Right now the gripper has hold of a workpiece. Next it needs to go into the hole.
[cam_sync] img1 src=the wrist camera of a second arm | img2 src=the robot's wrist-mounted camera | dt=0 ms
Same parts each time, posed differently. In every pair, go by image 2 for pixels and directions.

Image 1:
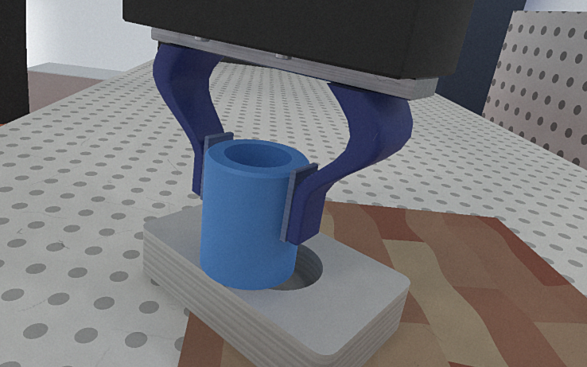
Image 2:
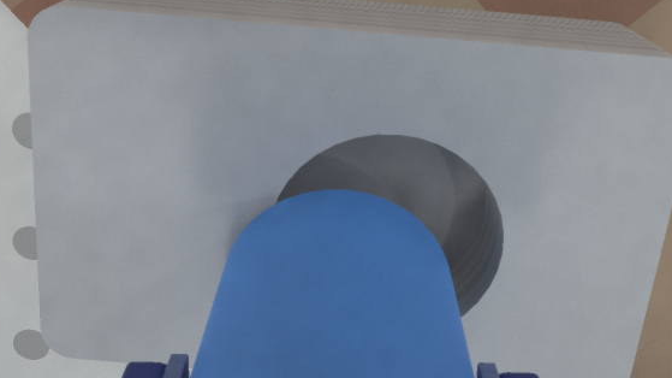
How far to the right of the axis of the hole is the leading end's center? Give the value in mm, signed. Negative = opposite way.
-8.4
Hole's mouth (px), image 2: (385, 243)

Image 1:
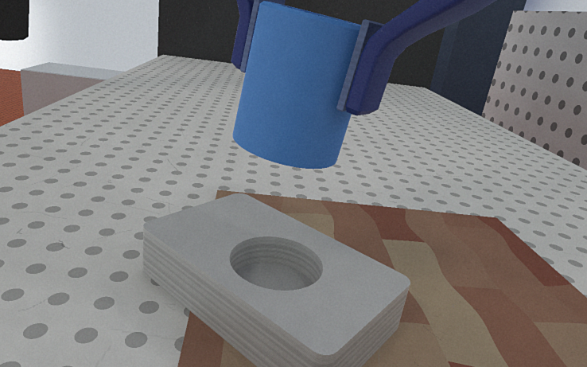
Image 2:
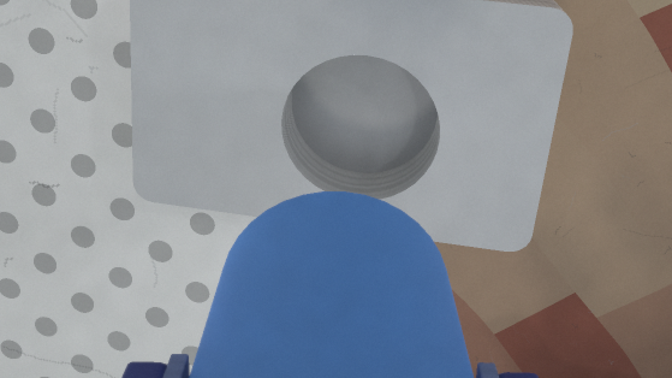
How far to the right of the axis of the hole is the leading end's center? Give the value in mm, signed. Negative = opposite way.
+1.0
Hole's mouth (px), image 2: (359, 130)

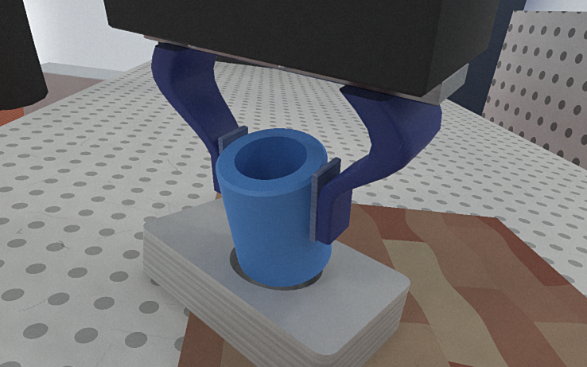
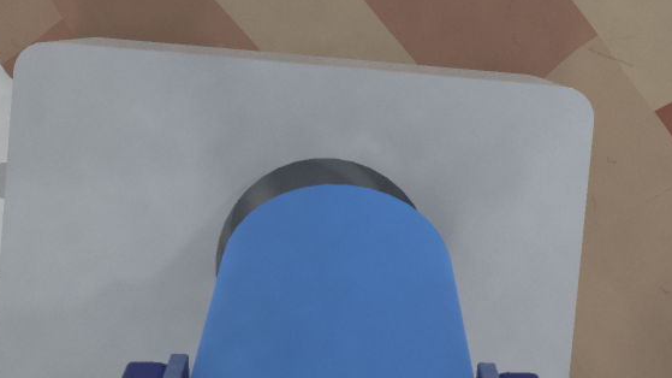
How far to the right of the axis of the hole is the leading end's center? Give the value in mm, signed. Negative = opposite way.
+2.2
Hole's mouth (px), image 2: (324, 266)

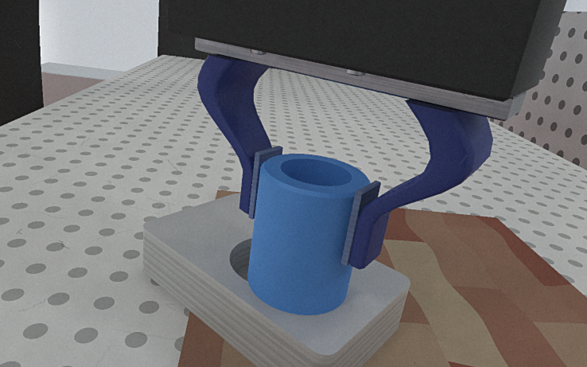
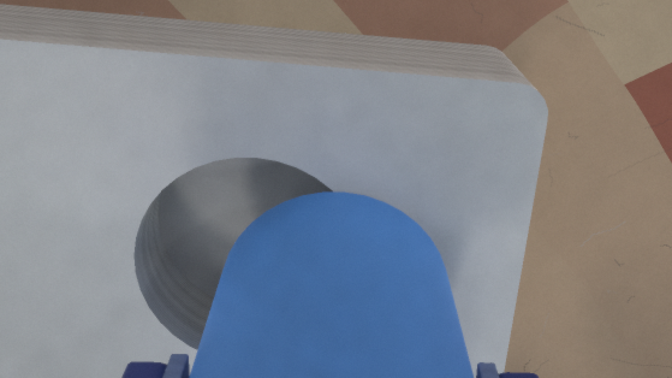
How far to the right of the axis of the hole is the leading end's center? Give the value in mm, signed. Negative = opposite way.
+14.9
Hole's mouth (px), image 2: (250, 264)

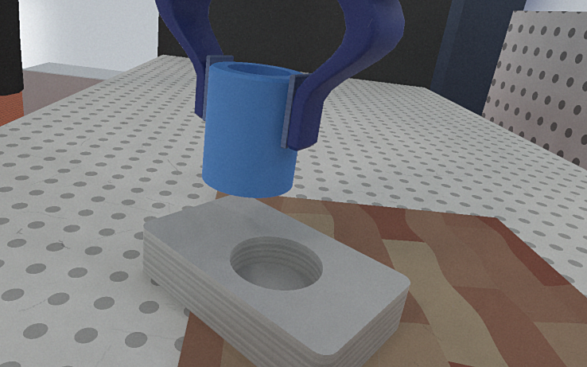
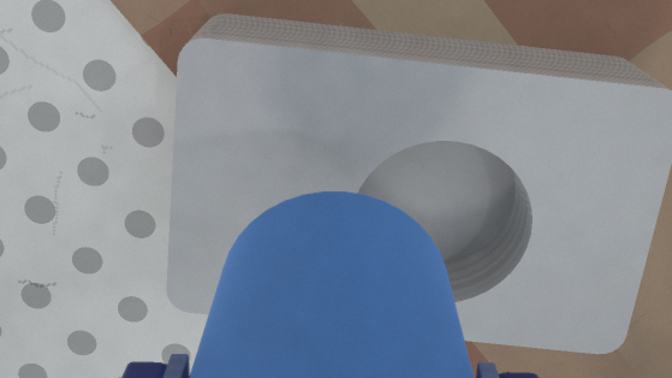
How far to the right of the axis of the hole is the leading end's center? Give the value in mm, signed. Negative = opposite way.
-21.7
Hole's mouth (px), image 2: (441, 225)

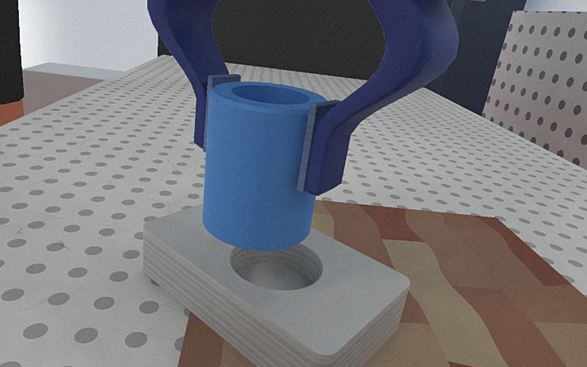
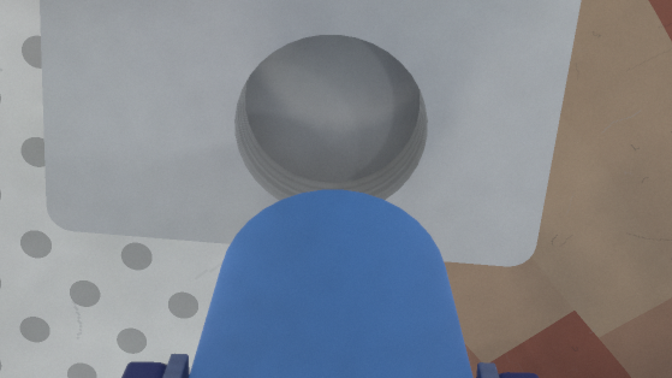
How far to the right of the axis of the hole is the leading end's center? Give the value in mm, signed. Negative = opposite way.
+1.7
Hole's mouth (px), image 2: (331, 128)
